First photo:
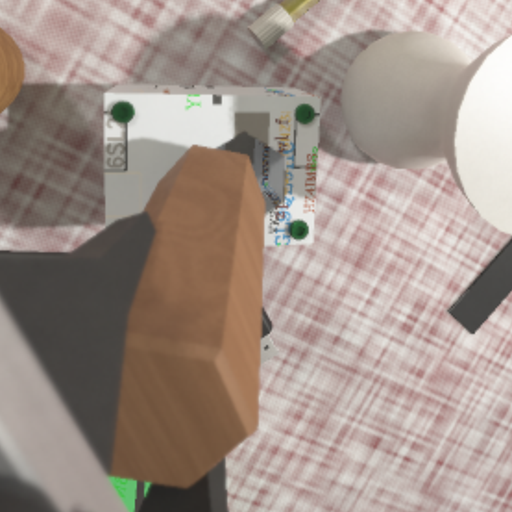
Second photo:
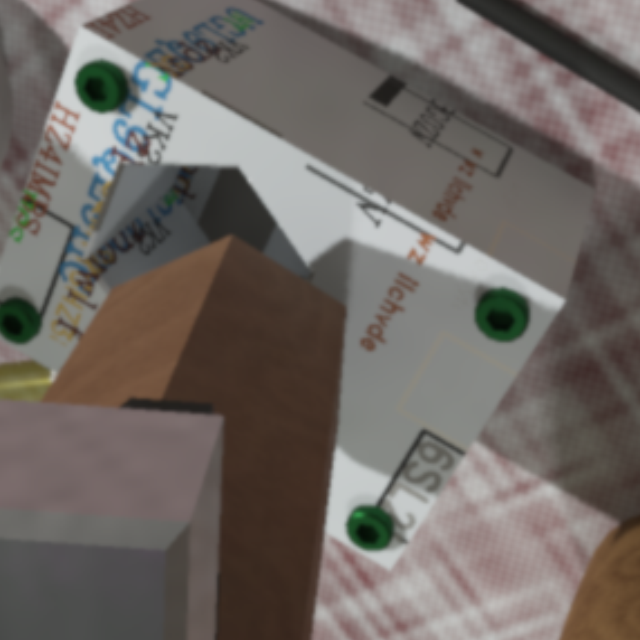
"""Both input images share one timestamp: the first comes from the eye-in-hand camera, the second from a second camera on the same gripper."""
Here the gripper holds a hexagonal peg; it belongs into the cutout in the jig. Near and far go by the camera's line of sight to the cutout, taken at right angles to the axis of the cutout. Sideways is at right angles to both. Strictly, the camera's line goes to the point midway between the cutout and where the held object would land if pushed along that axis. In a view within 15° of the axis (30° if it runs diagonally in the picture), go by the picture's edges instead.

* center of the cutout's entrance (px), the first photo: [242, 181]
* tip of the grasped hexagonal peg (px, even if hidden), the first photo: [212, 190]
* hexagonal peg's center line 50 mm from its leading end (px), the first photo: [177, 318]
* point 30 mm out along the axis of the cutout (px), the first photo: [260, 215]
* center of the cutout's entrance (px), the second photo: [194, 266]
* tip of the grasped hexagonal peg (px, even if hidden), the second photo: [229, 353]
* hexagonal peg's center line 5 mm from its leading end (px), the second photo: [222, 373]
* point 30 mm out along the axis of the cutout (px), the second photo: [66, 395]
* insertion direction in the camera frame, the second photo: [0.26, -0.35, 0.90]
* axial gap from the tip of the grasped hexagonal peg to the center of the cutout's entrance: 10.5 mm
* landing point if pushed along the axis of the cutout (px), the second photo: [262, 311]
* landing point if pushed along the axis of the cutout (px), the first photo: [210, 179]

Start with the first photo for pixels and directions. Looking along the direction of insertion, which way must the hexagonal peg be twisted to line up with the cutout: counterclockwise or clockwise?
clockwise

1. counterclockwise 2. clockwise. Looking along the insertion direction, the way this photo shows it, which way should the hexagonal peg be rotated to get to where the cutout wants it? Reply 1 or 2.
2

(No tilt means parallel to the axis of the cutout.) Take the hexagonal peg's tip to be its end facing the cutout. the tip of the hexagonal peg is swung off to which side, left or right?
right

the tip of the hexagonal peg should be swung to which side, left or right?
left

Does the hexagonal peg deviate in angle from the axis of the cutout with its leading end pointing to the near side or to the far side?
near side

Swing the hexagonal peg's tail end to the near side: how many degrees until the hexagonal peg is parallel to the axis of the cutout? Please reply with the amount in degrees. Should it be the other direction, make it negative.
5.1

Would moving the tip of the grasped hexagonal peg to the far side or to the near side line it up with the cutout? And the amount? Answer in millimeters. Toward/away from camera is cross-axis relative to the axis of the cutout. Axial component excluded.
far side, 4.5 mm

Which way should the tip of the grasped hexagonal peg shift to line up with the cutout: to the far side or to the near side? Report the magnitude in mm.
far side, 4.5 mm

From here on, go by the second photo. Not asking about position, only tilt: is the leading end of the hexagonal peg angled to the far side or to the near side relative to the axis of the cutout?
far side

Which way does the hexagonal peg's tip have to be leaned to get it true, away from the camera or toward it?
Toward

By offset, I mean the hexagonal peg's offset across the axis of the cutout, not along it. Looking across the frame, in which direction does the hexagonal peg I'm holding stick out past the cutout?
To the right.
